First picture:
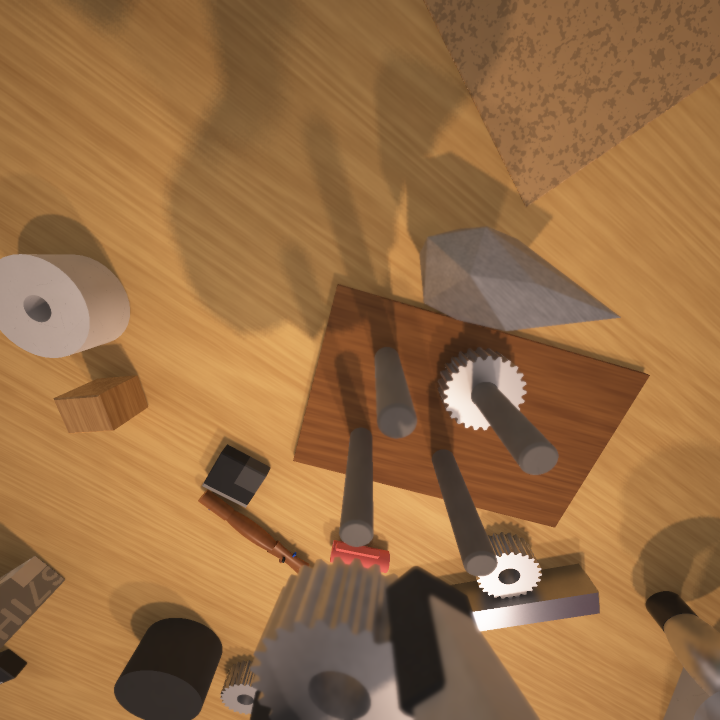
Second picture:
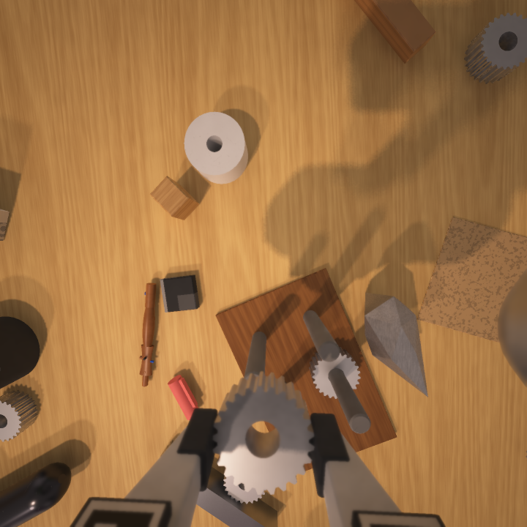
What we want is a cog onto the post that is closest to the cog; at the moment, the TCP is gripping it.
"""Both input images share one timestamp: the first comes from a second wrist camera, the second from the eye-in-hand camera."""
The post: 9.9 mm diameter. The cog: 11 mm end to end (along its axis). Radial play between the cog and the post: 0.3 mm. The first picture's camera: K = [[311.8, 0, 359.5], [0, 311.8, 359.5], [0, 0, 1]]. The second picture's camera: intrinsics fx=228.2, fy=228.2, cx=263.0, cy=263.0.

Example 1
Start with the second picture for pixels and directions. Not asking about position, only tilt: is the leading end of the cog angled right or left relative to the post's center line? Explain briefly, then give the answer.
Leading end at (264, 416)
10 mm back along its center line: (262, 436)
If it were straight, that would be at (263, 441)
The difference has a component of 0.9 px left
At about 3.31 px/mm, that's 0.9 / 3.31 = 0.3 mm
Its back end leans asin(0.3 / 10) = 2° that way, so its leading end points right
So: Right
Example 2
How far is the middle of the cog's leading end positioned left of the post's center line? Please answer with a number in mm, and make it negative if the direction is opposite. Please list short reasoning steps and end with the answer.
Leading end at (264, 416), post at (253, 382)
Gap along the axis ≈ 26.4 mm
Pushed straight on, it lands at (266, 374)
Its miss has a component of 11.5 px right
Scale that way ≈ 2.16 px/mm
Offset = 11.5 / 2.16 = 5.3 mm
So: -5.3
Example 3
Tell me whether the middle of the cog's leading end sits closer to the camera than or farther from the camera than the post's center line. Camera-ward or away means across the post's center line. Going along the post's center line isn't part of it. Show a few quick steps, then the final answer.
The second picture: leading end at (264, 416), post at (253, 382)
The first picture: leading end at (352, 622), post at (356, 535)
Let g be the gap along the axis, d the offset away from the second picture's camera, and s the offset to the right in the second picture
s ≈ 5.3 mm
In the second picture it looks 10.0 mm out along the axis: 0.53 g + 0.85 d - 0.04 s = 10.0
In the first picture it looks 0.1 mm across the axis (right is positive): 0.75 d + 0.66 s = 0.1
Solving: g = 26.5 mm, d = -4.5 mm
So: Closer
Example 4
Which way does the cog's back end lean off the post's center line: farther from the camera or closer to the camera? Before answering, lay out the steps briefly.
If it were straight, the cog would be seen about 38° from end-on
It's seen about 29° from end-on
Its back end leans 38 - 29 = 9° closer to the camera, so its leading end points farther from the camera
So: Closer
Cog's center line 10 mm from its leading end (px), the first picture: (341, 684)
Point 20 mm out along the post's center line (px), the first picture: (352, 612)
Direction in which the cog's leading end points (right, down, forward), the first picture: [0.16, -0.22, 0.96]
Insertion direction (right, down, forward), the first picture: [0.03, -0.31, 0.95]
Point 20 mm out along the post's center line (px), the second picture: (249, 414)
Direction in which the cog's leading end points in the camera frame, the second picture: [0.05, 0.08, 1.00]
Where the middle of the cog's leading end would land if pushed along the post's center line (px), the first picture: (357, 515)
